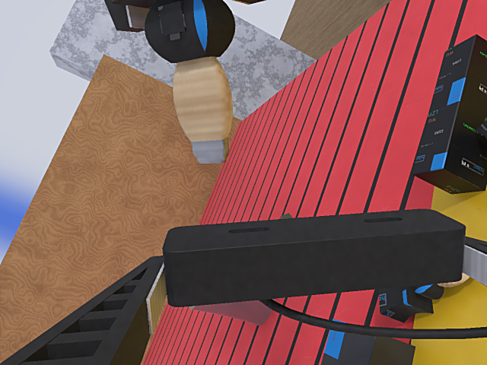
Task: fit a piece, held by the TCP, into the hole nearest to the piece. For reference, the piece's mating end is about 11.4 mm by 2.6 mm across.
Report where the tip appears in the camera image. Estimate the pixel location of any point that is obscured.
(212, 162)
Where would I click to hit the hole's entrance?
(249, 230)
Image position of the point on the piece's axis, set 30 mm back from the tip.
(193, 48)
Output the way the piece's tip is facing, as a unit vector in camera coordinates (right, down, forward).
[0.14, 0.96, 0.24]
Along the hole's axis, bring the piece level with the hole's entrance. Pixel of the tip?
(217, 236)
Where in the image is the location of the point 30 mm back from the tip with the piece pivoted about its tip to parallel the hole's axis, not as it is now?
(205, 47)
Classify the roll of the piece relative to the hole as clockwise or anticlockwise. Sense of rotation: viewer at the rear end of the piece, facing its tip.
Clockwise
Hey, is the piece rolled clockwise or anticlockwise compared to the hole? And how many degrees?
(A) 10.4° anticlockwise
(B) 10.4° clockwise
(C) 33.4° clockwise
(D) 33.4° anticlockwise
C
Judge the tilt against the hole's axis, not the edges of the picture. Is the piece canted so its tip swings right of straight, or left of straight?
Right
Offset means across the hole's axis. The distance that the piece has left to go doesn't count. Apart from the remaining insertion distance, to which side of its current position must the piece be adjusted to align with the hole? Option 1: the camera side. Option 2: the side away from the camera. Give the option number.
2
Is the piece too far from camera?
No
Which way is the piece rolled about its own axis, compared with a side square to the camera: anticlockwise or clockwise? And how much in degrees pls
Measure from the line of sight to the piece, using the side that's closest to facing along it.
Clockwise, 34.7°
